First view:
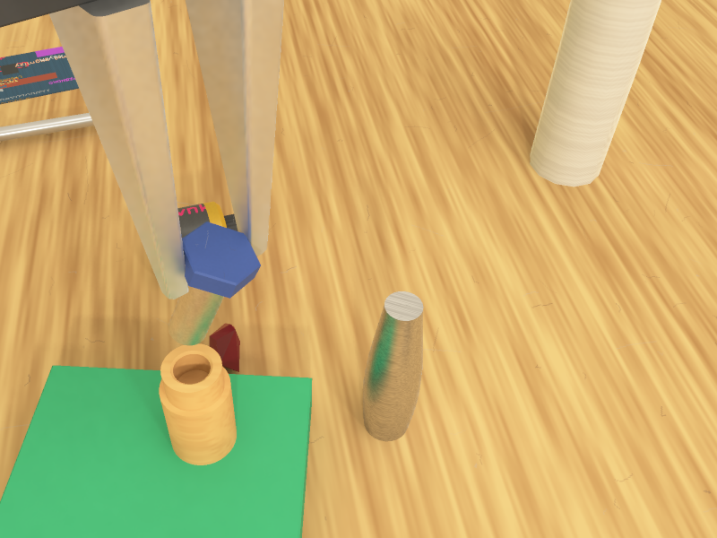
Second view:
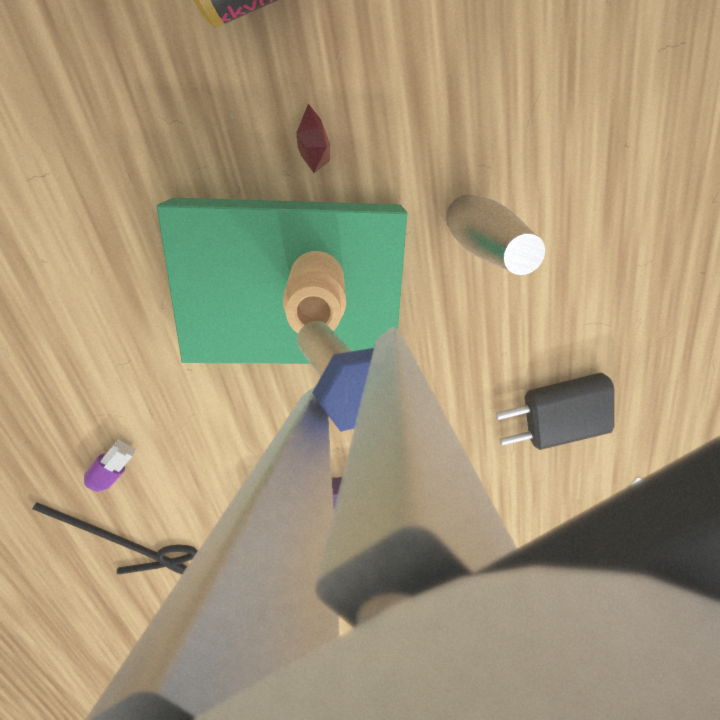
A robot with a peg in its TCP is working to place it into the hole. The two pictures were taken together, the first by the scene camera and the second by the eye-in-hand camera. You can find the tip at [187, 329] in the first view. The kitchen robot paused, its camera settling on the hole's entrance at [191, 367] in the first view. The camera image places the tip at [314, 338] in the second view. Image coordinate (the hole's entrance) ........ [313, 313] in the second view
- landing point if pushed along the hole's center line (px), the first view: [194, 368]
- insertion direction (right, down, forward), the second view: [-0.06, -0.46, 0.89]

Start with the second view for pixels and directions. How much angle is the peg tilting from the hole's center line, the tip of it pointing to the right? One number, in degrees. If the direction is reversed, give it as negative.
-20.8

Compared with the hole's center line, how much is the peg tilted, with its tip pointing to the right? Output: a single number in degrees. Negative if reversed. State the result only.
-20.8
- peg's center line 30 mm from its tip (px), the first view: [214, 268]

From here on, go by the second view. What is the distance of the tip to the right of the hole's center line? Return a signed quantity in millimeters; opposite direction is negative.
1
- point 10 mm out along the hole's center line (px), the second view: [312, 323]
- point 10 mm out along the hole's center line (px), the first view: [188, 348]
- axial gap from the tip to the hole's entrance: 20 mm
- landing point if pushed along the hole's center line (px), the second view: [316, 314]
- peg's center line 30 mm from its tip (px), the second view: [351, 382]
